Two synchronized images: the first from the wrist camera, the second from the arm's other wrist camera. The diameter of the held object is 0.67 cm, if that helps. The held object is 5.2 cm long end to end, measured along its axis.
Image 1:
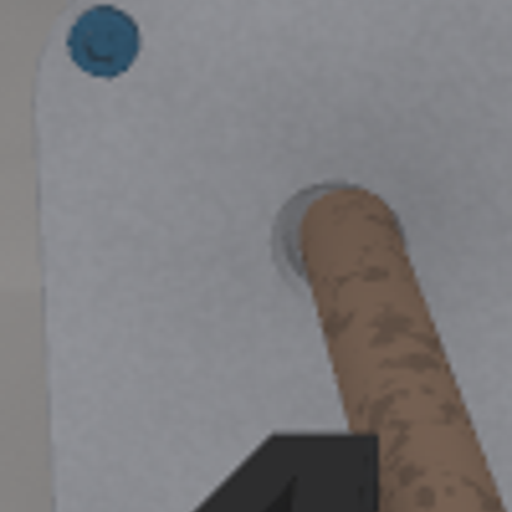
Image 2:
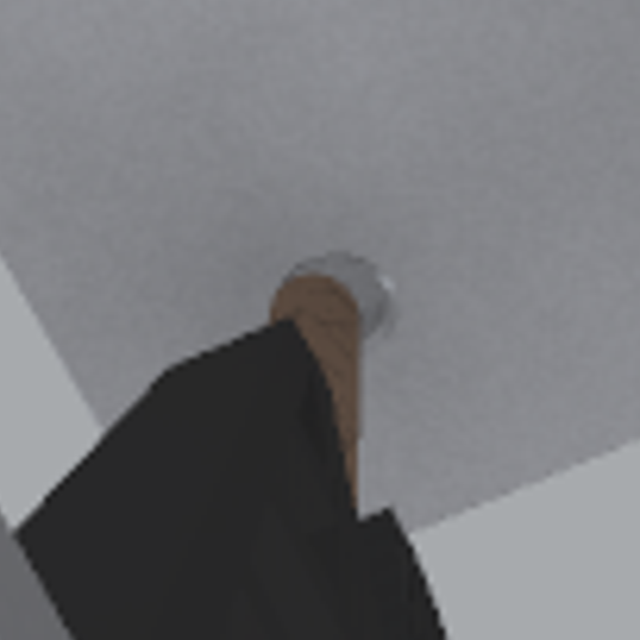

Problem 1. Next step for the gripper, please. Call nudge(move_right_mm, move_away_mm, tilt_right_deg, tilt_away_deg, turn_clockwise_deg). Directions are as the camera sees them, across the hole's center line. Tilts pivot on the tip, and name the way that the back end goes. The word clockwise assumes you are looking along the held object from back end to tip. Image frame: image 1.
nudge(-0.3, 1.6, -15, 5, 0)
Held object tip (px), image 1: (346, 233)
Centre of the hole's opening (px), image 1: (338, 246)
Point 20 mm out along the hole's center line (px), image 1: (291, 391)
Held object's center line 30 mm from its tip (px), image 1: (421, 461)
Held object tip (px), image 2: (314, 317)
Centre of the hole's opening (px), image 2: (334, 310)
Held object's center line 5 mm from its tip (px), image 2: (313, 340)
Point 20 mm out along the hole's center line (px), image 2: (367, 473)
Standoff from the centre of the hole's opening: 1.0 mm
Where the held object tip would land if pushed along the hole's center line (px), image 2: (312, 309)
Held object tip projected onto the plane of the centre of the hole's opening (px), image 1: (349, 227)
